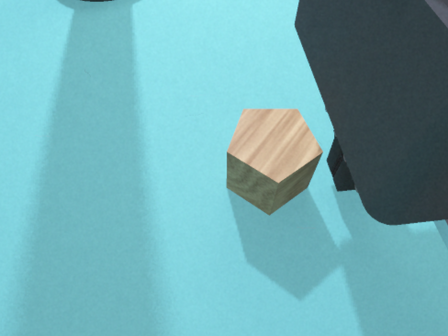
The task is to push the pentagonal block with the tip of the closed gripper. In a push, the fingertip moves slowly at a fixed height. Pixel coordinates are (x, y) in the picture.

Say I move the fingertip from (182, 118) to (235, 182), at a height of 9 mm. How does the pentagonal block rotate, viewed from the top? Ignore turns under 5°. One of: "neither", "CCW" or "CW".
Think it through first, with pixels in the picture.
In the picture, it goes mostly down.
The center of mass is at (269, 159). Projected to the push's height, it's at (267, 167).
The push's line passes left of the center of mass.
Pushing down, left of the center of mass, turns it counterclockwise.
Answer: CCW
